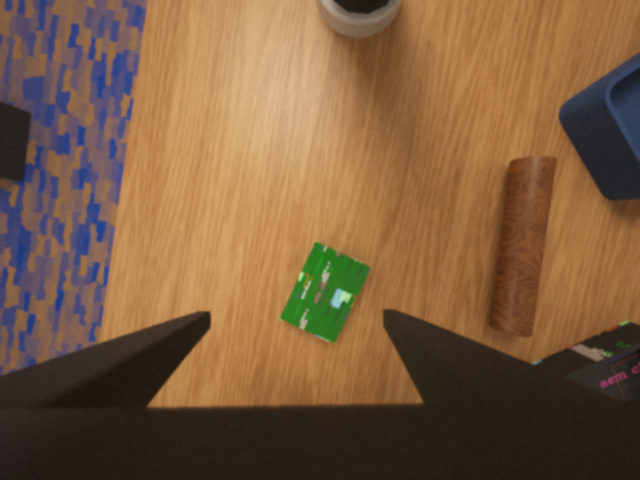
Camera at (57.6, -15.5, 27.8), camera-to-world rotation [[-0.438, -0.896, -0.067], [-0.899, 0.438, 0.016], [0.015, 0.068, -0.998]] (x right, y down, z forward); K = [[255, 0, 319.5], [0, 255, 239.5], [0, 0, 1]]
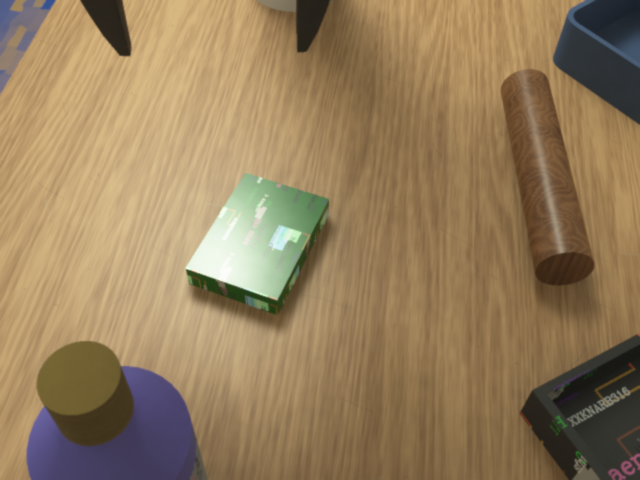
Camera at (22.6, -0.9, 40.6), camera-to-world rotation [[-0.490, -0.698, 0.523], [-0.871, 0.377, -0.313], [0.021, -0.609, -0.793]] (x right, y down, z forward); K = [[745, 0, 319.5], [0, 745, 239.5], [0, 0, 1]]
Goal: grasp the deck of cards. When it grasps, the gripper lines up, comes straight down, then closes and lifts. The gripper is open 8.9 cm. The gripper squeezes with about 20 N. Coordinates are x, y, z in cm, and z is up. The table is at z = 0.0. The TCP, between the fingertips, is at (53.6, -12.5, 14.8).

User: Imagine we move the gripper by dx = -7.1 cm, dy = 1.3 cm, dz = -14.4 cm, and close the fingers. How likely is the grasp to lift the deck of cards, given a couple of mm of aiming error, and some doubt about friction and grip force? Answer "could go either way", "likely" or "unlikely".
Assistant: unlikely
